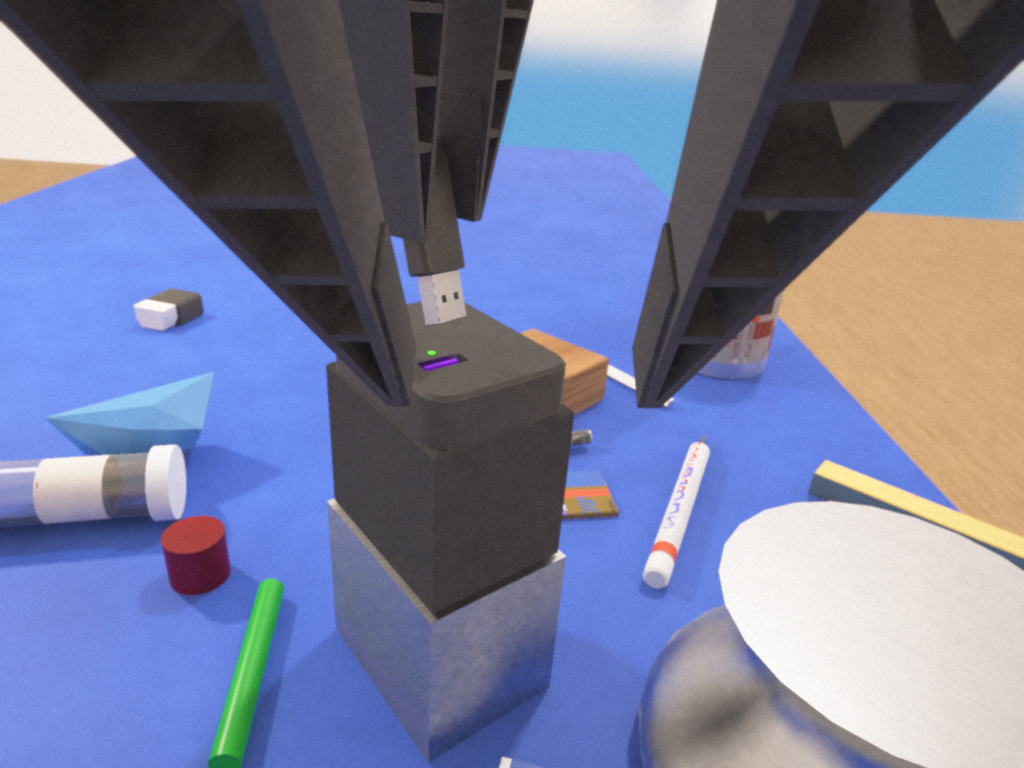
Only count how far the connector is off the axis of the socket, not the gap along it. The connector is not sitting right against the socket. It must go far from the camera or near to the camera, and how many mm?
Near to the camera, by 1 mm.
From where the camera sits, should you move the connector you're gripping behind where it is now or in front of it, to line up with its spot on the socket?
In front
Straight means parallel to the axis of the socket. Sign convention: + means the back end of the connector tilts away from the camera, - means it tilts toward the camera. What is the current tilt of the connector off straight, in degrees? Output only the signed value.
+17
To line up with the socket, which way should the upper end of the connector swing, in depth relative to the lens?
Toward the lens
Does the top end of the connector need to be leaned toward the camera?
Yes
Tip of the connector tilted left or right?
Right
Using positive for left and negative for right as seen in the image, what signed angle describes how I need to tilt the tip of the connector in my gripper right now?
11°
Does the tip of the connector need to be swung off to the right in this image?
No.
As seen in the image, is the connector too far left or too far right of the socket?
Too far right
